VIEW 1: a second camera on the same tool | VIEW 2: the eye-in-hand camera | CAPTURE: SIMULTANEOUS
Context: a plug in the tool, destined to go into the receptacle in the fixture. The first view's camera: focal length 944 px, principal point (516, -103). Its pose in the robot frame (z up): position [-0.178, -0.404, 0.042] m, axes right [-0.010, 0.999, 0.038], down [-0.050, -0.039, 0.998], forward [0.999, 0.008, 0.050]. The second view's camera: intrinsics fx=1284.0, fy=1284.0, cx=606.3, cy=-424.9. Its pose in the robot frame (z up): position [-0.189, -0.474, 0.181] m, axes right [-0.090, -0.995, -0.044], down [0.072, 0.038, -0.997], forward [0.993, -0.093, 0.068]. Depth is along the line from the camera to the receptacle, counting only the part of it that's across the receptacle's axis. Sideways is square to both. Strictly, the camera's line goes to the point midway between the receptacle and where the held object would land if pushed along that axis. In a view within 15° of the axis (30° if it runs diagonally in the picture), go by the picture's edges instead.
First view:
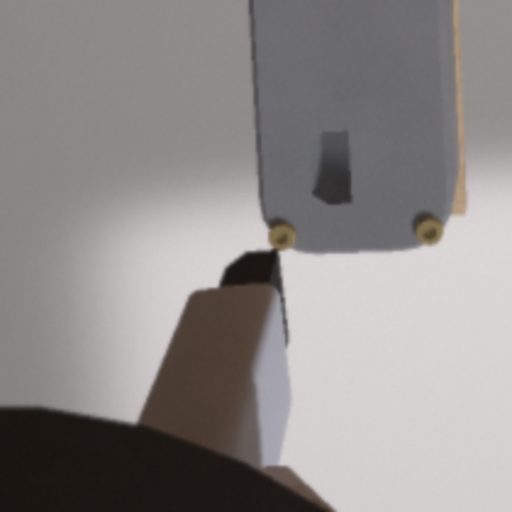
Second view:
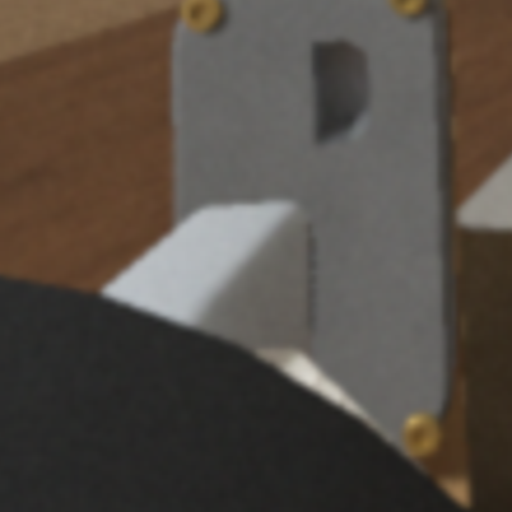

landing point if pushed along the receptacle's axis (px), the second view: (334, 99)
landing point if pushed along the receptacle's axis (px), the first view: (335, 163)
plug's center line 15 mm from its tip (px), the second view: (243, 321)
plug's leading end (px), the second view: (276, 279)

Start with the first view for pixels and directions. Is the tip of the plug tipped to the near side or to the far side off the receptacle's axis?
near side

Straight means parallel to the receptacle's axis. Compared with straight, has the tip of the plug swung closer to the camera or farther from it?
closer

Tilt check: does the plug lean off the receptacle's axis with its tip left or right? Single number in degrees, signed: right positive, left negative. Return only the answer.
-9
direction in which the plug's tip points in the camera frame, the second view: [-0.02, 0.24, 0.97]
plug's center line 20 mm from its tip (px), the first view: (230, 386)
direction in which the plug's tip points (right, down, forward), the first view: [-0.08, -0.22, 0.97]
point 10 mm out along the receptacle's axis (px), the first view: (320, 183)

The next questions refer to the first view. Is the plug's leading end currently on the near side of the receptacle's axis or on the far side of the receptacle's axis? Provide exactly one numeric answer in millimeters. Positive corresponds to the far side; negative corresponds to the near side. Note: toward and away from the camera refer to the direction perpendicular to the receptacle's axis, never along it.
-2
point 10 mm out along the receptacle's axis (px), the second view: (335, 112)
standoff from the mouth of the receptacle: 63 mm
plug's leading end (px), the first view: (256, 295)
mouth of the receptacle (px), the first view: (330, 168)
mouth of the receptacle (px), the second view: (341, 92)

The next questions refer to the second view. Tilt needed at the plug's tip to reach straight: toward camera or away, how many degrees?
Toward, 8°
